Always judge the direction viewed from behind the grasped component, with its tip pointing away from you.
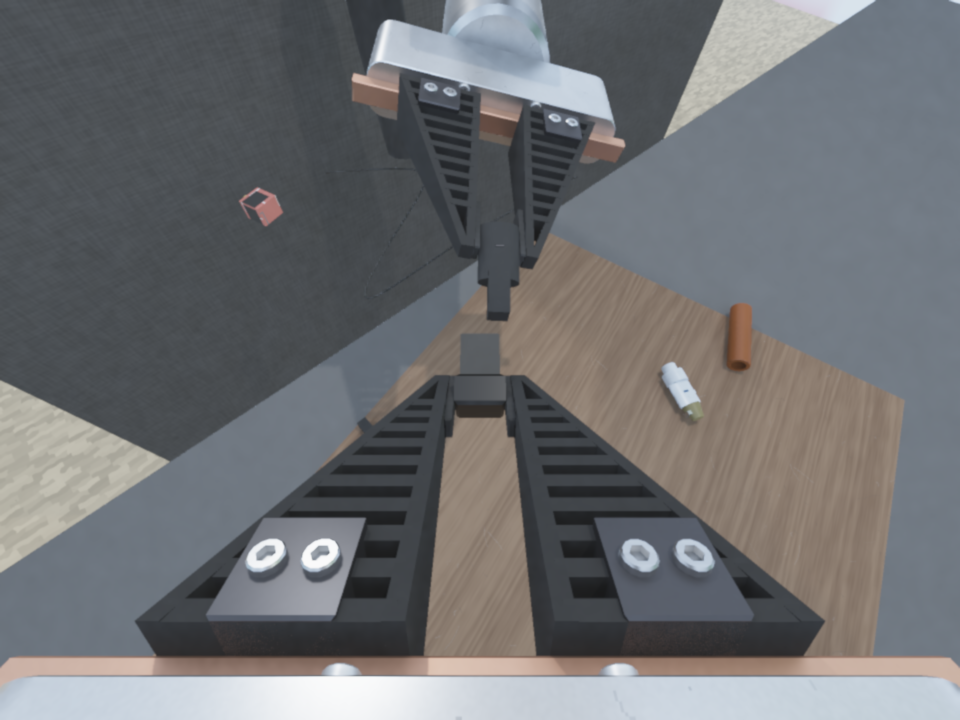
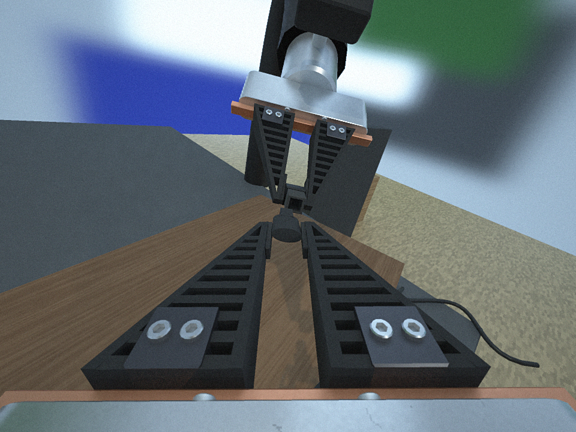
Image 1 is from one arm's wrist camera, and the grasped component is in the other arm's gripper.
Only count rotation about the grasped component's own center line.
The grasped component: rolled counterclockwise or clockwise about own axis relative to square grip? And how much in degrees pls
10° clockwise
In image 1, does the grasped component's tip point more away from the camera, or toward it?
Toward
